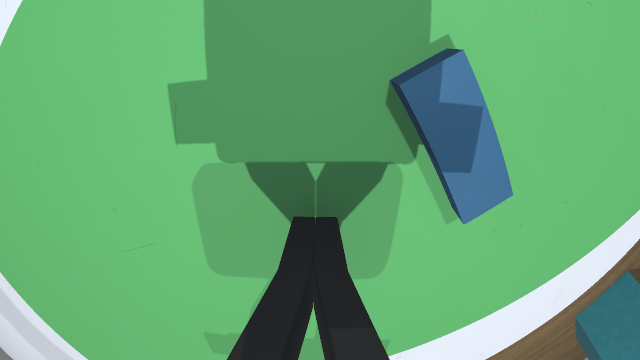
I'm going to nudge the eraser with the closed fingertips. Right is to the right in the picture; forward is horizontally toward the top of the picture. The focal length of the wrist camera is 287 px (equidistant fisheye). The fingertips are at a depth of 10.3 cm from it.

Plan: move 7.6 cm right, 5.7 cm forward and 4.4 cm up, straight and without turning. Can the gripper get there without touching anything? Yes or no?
Yes

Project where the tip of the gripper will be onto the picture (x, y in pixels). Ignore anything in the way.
[633, 136]

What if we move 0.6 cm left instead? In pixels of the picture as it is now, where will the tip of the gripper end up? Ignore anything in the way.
[298, 237]
